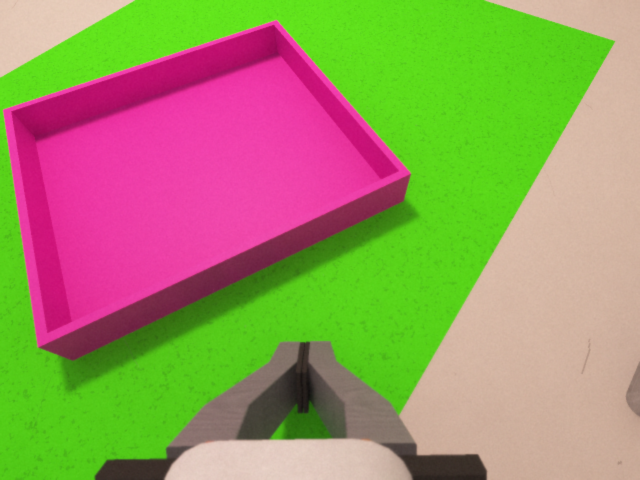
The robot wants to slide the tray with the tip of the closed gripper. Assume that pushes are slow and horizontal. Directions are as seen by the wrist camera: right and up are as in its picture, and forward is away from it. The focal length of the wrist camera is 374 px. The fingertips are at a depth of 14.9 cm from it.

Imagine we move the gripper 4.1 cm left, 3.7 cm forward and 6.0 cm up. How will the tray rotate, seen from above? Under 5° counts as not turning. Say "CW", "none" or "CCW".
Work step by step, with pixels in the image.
The push goes from (305, 359) to (226, 214).
In the image, it goes mostly up.
The center of mass is at (199, 160).
The push's line passes through the center of mass.
Pushing up, through the center of mass, slides it with almost no turn.
Answer: none

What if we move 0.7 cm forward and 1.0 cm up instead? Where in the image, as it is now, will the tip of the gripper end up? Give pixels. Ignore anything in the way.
(306, 331)

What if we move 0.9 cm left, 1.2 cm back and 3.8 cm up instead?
(279, 267)
